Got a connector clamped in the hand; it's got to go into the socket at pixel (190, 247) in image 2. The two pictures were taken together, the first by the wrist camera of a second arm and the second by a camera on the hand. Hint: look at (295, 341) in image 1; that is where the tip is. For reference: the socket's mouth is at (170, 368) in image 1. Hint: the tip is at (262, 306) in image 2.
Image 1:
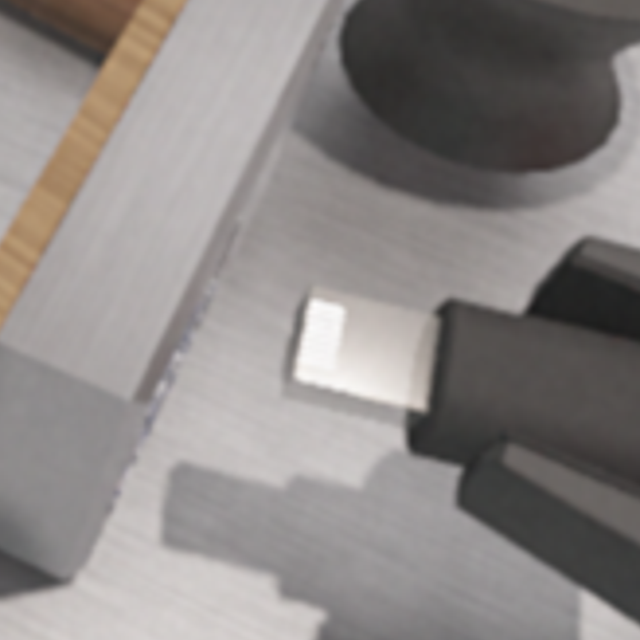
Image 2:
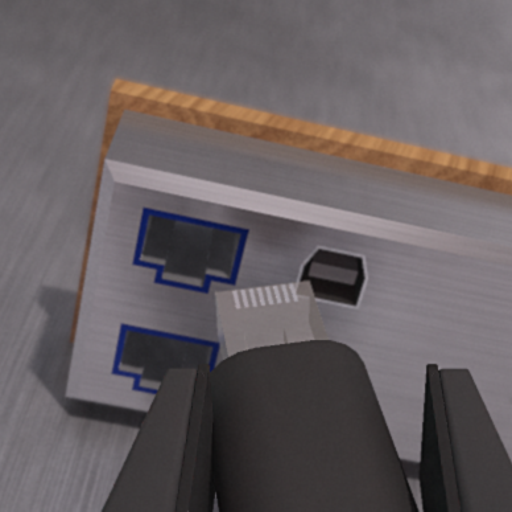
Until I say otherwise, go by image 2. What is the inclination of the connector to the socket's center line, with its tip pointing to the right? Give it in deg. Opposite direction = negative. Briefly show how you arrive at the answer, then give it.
Tip at (262, 306)
30 mm back along its center line: (311, 490)
If it were straight, that would be at (249, 483)
The difference has a component of 62.2 px to the right
At about 10.09 px/mm, that's 62.2 / 10.09 = 6.2 mm
Its rear end leans asin(6.2 / 30) = 12° that way, so its tip points to the left
=> -12

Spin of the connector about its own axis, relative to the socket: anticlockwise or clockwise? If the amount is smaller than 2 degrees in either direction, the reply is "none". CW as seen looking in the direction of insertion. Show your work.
Across its tip, its midline runs from (216, 312) to (308, 300)
Matched to the socket, that would run from (217, 303) to (307, 310)
So it's rolled about 14° anticlockwise
=> anticlockwise

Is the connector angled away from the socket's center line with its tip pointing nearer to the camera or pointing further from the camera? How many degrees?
nearer, 1 degree

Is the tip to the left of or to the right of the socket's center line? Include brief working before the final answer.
Tip at (262, 306), socket at (190, 247)
Gap along the axis ≈ 11.4 mm
Pushed straight in, it lands at (266, 257)
Its miss has a component of 76.9 px to the right
Scale that way ≈ 7.51 px/mm
Offset = 76.9 / 7.51 = 10.2 mm
=> right
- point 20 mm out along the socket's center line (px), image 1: (338, 442)
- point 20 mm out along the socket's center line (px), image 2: (172, 338)
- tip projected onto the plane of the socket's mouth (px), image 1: (201, 301)

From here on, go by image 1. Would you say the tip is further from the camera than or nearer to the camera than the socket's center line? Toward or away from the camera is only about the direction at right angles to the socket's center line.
further
